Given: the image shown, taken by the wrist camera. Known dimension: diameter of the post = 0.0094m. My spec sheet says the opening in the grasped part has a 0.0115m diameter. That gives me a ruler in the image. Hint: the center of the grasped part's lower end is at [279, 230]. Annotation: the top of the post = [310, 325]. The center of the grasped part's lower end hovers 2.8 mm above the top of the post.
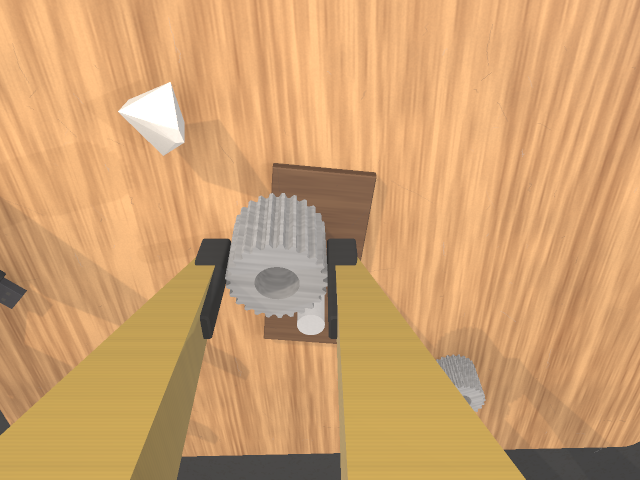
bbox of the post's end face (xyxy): [297, 314, 324, 335]
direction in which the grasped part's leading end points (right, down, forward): [-0.03, -0.63, 0.78]
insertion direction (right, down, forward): [0.00, -0.55, 0.83]
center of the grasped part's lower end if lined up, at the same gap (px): [310, 331]
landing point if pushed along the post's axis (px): [280, 225]
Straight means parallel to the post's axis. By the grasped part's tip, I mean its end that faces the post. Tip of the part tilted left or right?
Left
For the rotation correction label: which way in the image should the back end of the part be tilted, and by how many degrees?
Left, 2°
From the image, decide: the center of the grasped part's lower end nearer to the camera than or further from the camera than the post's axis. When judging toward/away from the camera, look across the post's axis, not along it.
nearer
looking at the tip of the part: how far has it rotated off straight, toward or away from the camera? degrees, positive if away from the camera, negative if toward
-5°
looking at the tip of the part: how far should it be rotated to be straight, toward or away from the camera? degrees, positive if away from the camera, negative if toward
+5°
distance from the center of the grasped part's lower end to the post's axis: 41 mm
